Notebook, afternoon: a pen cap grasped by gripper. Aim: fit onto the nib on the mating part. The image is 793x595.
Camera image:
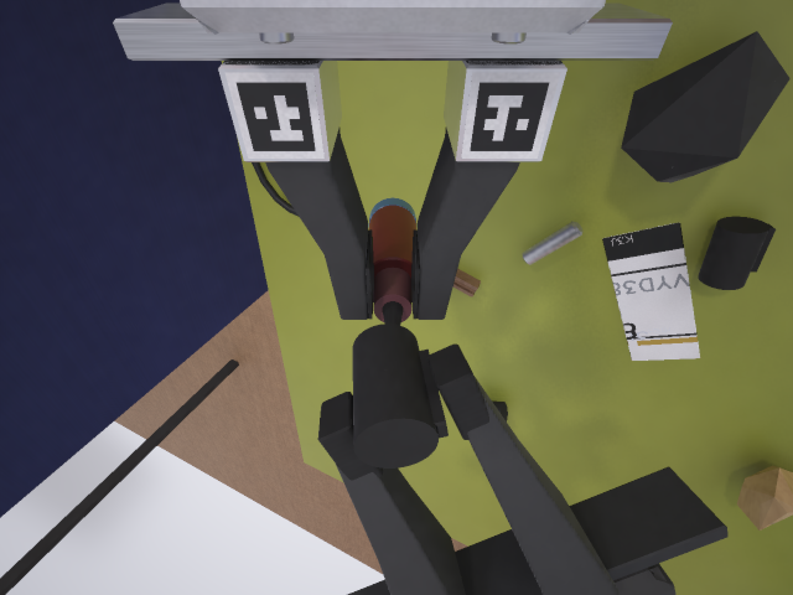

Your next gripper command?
Tilt the pen cap's back end 5° left, pivoting on its leading end. Move the pen cap 2.0 mm right and 0.5 mm to the near side. Then slide it straight on.
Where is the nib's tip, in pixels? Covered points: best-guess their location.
(392, 330)
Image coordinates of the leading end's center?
(385, 348)
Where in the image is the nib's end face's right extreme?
(399, 330)
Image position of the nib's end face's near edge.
(392, 324)
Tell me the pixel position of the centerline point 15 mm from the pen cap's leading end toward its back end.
(390, 391)
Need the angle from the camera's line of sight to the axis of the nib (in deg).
42
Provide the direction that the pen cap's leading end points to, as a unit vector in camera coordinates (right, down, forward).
[-0.10, -0.59, 0.80]
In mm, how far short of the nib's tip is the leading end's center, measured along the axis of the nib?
6.9 mm
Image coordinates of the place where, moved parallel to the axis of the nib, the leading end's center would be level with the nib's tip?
(385, 331)
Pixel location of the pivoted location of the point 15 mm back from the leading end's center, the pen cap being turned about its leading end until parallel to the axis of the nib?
(384, 392)
